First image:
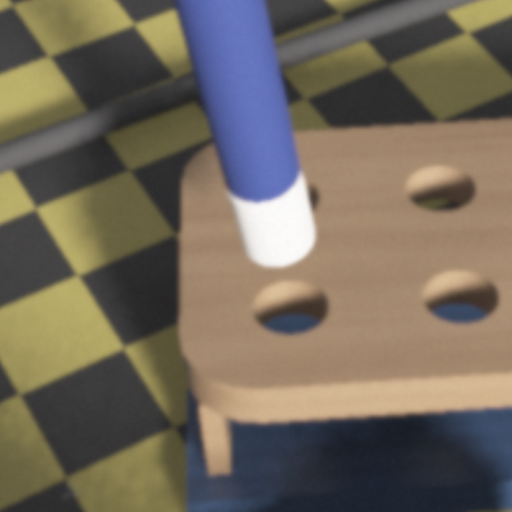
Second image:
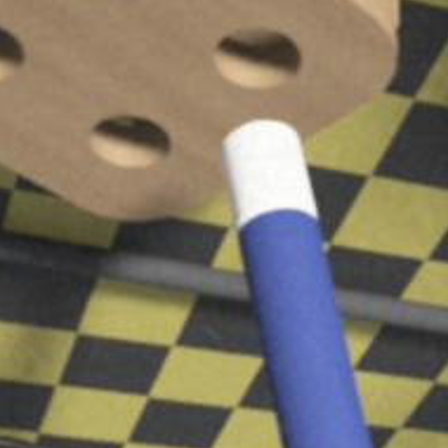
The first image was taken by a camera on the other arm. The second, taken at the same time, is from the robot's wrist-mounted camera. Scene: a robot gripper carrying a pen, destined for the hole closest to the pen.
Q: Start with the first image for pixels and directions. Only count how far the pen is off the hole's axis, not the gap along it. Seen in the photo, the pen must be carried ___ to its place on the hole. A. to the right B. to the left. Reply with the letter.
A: A

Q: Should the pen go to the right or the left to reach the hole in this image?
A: The right

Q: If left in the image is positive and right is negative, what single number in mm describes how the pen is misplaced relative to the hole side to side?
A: +1 mm

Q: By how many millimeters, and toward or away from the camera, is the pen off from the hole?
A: 1 mm away from the camera.

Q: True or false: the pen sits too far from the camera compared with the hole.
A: True

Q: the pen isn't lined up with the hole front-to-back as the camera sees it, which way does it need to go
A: forward, toward the camera

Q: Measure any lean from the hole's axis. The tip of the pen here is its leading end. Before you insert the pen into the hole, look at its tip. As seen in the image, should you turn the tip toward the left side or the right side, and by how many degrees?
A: The left side, 6 degrees

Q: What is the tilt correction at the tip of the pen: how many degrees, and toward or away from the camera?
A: 9° toward the camera
